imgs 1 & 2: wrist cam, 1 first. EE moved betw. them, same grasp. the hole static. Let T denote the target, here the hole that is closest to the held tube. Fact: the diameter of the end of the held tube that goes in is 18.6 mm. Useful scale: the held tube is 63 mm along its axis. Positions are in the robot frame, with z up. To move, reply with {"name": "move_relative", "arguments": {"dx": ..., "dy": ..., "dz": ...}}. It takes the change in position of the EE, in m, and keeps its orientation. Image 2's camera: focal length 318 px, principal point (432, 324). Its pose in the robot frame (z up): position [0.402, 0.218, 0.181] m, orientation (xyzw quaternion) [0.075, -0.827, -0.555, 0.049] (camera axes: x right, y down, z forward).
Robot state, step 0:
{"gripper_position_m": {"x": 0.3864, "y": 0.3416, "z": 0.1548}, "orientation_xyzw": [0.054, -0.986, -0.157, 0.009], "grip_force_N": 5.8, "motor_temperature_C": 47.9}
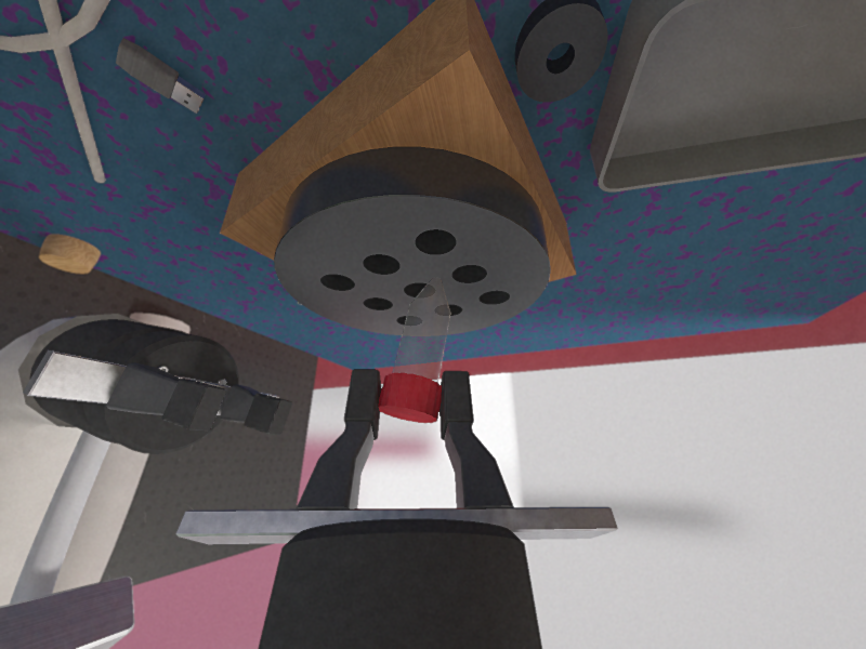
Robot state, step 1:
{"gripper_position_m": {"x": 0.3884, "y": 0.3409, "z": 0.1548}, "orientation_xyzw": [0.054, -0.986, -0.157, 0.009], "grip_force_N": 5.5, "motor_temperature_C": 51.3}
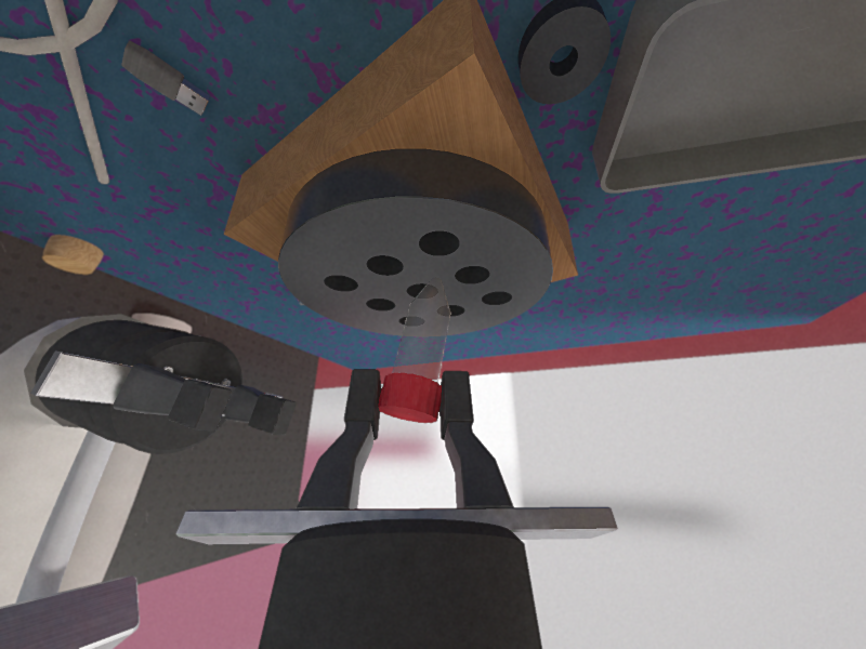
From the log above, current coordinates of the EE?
{"x": 0.3884, "y": 0.3409, "z": 0.1548}
